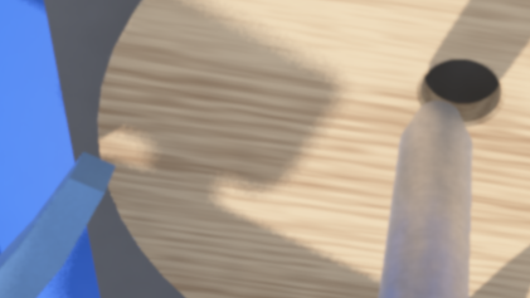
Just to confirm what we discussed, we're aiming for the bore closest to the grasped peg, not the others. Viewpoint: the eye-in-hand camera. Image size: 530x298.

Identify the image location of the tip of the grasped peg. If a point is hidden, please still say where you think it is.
(438, 118)
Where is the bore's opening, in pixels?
(461, 93)
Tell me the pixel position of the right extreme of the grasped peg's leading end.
(460, 120)
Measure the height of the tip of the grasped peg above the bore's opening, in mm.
3.0 mm
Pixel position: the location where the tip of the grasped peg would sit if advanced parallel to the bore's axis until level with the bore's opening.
(439, 108)
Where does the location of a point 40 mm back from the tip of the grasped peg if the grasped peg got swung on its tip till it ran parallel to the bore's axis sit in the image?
(421, 279)
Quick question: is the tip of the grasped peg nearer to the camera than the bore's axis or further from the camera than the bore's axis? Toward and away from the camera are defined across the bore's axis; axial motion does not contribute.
Further
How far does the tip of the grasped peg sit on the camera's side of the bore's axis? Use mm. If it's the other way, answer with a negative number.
-4.4
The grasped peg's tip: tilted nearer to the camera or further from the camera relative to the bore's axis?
Further
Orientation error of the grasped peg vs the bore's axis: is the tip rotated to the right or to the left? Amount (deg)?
Left, 1°
